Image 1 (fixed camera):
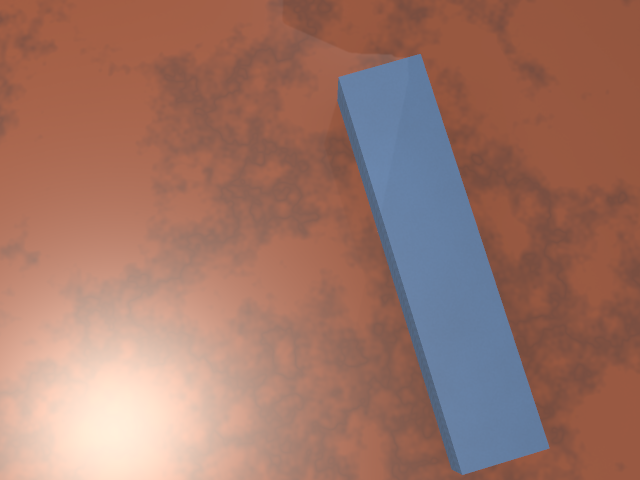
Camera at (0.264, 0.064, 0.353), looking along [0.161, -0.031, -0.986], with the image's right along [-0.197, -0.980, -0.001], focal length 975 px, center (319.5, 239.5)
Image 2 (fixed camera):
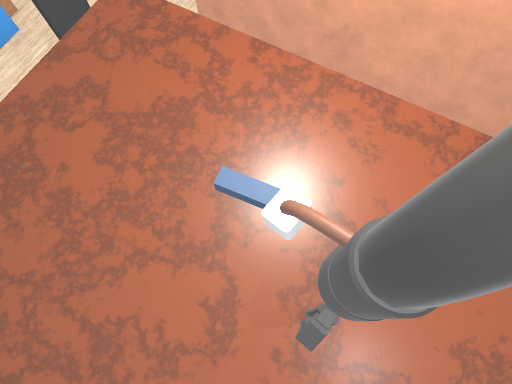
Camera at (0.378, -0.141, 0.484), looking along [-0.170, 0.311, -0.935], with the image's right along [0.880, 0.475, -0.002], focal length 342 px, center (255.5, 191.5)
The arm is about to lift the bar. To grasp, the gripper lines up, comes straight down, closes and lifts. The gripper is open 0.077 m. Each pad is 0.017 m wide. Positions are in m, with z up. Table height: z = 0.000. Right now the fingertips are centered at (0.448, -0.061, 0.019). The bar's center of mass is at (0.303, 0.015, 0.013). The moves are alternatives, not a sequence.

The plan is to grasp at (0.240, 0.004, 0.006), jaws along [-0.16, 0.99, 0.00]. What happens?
It's held firmly, and lifts cleanly.

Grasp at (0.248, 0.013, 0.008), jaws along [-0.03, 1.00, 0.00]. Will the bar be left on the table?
No

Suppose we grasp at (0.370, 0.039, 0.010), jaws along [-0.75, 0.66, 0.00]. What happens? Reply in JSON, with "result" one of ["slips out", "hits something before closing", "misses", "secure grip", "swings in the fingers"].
{"result": "slips out"}

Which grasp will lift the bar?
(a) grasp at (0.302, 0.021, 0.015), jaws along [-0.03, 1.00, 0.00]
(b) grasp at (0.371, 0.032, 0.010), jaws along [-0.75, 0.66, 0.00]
(a)

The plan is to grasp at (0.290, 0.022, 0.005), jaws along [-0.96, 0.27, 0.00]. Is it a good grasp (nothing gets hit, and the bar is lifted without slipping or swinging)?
No.

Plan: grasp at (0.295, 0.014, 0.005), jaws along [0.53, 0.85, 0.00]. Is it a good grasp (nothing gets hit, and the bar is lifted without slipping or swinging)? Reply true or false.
true

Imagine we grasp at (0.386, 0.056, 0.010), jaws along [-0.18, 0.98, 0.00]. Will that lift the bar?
No.

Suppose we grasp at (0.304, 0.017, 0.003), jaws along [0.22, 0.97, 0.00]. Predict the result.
It's held firmly, and lifts cleanly.

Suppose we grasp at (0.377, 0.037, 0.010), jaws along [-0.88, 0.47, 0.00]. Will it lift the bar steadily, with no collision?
No

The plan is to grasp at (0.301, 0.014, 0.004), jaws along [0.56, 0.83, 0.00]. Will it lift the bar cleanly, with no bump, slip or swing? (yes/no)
yes
